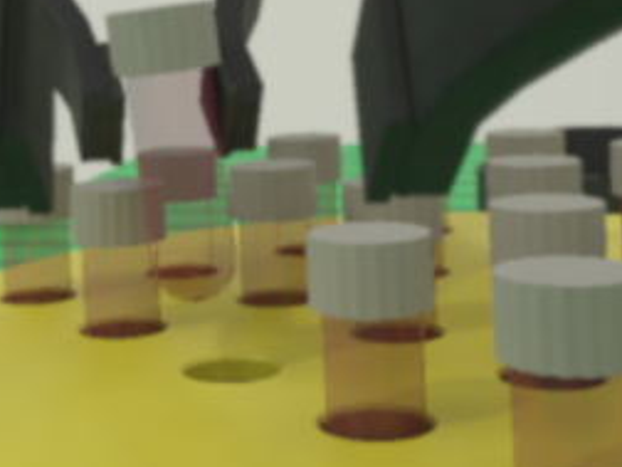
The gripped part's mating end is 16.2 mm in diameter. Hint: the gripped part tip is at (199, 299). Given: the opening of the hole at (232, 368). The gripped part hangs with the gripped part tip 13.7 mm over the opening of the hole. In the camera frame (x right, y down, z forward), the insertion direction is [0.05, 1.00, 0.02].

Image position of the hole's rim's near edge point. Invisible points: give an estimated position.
(233, 382)
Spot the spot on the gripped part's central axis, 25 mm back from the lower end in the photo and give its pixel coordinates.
(180, 168)
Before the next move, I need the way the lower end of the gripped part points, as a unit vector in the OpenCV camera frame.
[0.14, 0.99, 0.03]
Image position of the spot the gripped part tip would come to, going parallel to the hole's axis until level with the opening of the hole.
(202, 372)
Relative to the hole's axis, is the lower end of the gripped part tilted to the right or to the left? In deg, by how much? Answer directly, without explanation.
Right, 5 deg
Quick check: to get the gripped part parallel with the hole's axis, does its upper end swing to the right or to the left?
Right
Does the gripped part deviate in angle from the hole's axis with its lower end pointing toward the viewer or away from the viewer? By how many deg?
Away, 1 deg
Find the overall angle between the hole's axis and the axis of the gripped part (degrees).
5 deg
